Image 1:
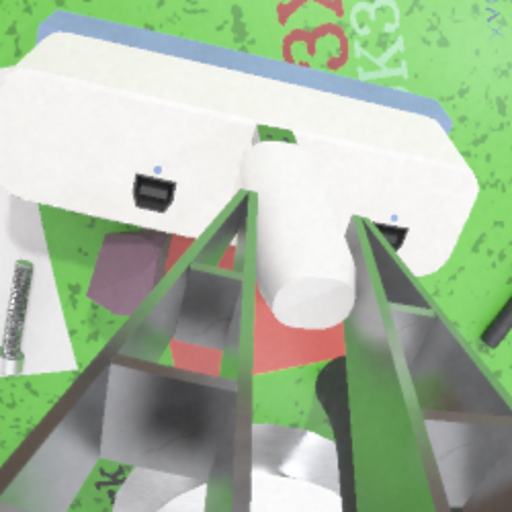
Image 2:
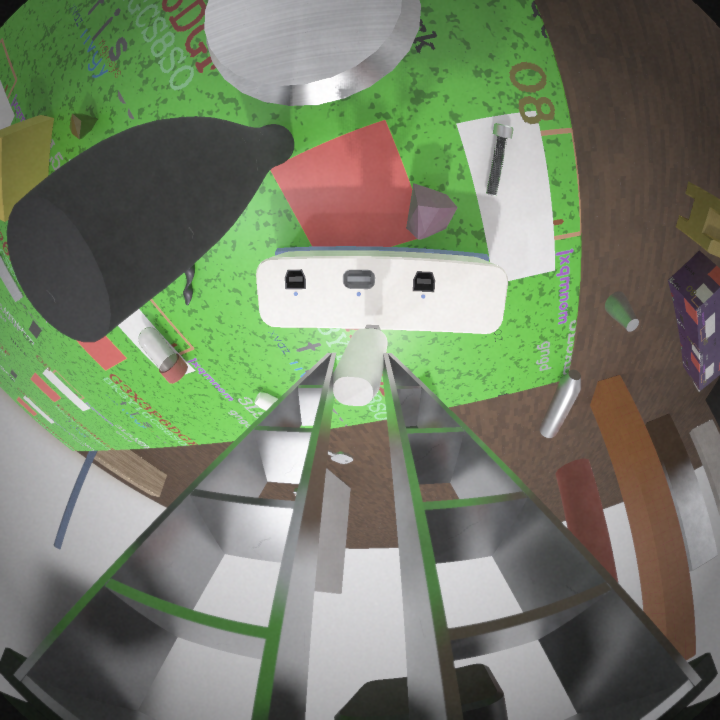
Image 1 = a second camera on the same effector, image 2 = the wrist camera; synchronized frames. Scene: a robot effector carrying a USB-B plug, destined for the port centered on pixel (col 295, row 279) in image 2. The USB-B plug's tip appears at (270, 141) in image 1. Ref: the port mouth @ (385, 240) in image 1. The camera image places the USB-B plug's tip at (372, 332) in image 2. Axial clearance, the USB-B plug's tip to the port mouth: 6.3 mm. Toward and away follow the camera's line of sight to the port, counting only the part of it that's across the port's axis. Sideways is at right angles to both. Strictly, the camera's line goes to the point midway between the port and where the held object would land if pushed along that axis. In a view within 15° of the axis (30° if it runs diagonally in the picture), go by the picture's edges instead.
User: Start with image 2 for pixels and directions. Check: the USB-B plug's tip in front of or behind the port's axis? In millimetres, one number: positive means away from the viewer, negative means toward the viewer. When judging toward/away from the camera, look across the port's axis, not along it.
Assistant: 2
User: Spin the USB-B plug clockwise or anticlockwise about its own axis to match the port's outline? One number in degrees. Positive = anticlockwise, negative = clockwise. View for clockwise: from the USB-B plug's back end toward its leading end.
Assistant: 0
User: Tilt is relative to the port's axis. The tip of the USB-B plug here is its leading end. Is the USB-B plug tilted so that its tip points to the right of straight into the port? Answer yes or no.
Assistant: yes
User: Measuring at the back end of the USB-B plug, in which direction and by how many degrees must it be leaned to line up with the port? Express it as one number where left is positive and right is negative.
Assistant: -5°
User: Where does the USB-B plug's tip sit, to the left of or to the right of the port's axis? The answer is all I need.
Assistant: right
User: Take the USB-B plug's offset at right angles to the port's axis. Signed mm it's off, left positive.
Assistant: -42 mm
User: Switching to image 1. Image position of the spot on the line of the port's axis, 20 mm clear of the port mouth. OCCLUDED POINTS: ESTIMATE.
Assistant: (402, 289)
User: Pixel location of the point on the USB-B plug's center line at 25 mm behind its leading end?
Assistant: (286, 204)
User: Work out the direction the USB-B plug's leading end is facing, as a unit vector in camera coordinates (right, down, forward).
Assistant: [-0.17, -0.41, 0.89]
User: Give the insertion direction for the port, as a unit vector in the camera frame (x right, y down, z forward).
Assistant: [-0.09, -0.39, 0.92]
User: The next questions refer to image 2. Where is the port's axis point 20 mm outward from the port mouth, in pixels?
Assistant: (281, 288)
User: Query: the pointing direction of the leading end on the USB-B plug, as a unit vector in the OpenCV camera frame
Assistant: [0.15, -0.42, 0.90]
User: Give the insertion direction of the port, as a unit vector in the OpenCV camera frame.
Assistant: [0.06, -0.43, 0.90]
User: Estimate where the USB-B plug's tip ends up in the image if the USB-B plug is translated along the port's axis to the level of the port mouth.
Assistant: (372, 327)
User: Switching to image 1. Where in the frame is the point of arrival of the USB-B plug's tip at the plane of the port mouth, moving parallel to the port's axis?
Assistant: (269, 129)
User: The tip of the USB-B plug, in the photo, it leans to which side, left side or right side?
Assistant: left
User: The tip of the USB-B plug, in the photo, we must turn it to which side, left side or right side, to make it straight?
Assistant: right
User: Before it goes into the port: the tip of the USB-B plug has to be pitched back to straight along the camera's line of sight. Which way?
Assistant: Away from the lens
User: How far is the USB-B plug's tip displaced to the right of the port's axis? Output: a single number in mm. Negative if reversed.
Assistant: -20
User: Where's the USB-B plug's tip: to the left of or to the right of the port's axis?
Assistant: left
